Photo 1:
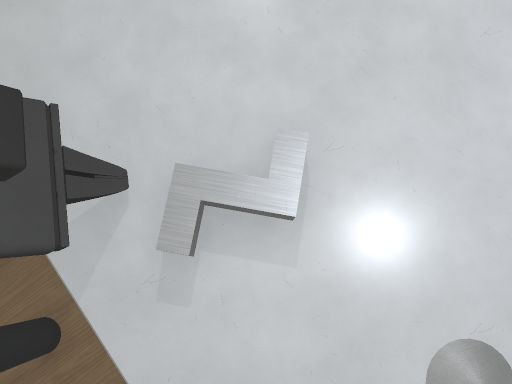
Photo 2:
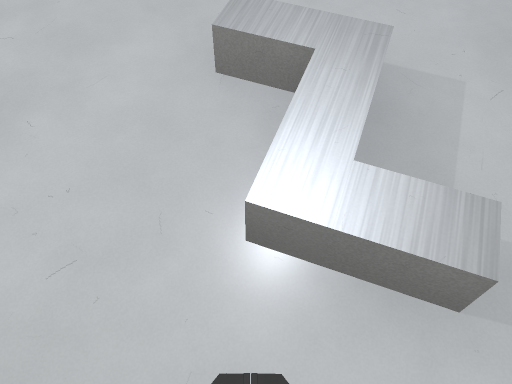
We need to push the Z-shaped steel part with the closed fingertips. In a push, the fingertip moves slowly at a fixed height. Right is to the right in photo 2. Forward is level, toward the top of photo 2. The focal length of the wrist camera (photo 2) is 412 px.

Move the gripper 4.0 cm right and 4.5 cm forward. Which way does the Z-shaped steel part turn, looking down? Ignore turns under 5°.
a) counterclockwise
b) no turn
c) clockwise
a

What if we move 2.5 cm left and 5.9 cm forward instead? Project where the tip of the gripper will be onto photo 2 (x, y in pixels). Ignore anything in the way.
[181, 197]
